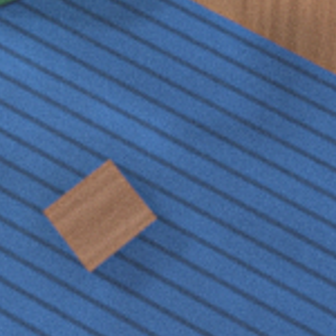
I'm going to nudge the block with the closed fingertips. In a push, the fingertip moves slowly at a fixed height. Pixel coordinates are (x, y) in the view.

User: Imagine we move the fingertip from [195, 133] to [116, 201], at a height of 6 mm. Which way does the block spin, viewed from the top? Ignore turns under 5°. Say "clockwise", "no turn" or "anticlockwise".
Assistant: no turn
